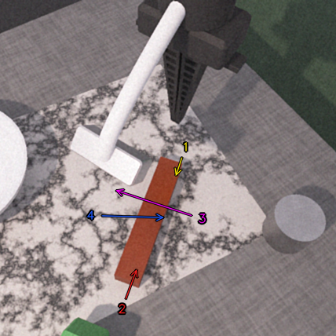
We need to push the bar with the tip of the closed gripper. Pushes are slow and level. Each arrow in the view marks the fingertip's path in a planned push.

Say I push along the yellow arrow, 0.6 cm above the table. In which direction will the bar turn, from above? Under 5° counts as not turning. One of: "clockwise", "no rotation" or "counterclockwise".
no rotation
